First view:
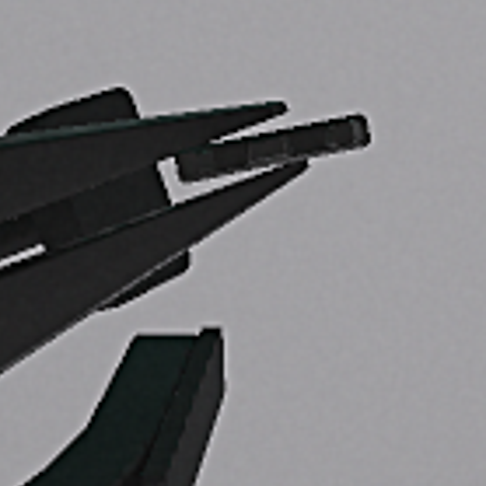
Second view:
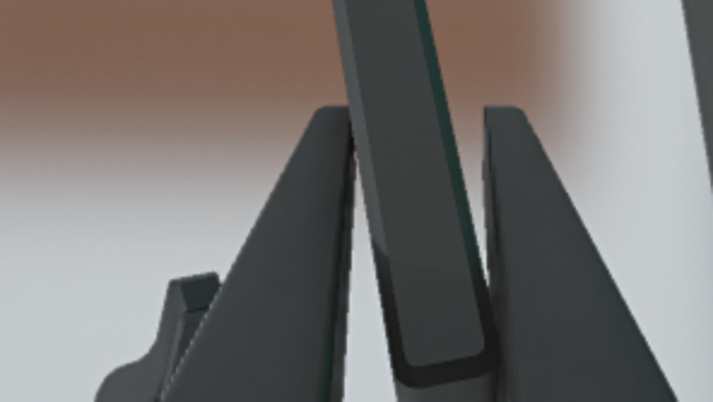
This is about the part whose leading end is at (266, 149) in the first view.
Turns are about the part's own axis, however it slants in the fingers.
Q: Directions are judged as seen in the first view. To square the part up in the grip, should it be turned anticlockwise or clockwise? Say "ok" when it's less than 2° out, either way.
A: Anticlockwise
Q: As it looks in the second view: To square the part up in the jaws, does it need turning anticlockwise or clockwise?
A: Clockwise
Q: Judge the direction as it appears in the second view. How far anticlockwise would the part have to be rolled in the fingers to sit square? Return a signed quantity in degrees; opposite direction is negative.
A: -10
